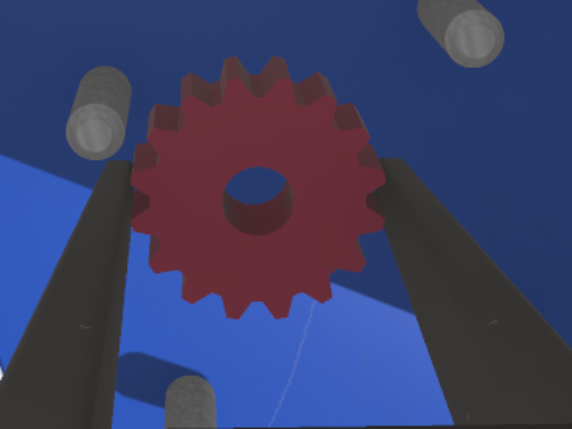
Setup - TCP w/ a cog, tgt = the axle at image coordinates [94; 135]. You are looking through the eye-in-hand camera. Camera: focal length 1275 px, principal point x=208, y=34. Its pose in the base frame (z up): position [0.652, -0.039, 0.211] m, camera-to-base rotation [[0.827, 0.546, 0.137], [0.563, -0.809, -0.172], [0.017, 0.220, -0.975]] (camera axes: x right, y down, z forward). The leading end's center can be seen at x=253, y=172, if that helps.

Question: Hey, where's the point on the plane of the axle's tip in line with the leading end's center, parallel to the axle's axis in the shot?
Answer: x=247, y=132

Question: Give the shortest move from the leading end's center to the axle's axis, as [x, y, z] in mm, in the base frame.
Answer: [-18.4, -12.9, 0.0]

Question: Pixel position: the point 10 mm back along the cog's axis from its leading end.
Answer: x=257, y=198

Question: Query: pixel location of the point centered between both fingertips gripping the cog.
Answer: x=254, y=181

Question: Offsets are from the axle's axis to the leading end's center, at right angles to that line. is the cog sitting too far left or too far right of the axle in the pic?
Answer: too far right

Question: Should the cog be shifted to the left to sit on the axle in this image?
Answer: Yes

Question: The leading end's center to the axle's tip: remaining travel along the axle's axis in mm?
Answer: 17.9 mm

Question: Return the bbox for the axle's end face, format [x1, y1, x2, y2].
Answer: [77, 119, 111, 152]

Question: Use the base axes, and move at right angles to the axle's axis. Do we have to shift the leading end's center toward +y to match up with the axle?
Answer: No

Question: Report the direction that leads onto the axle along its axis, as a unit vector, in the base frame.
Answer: [0.00, 0.00, -1.00]

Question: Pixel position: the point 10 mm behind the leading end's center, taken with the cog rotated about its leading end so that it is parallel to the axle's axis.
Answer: x=257, y=198

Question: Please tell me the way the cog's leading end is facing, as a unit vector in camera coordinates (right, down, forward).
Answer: [-0.02, -0.22, 0.98]

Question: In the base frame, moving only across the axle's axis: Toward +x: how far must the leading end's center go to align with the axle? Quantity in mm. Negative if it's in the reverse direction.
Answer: -18.4

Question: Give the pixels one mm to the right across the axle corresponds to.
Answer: 6.8

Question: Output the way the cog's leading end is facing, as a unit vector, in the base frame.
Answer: [0.00, 0.00, -1.00]

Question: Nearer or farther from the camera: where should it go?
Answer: farther

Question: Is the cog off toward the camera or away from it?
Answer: toward
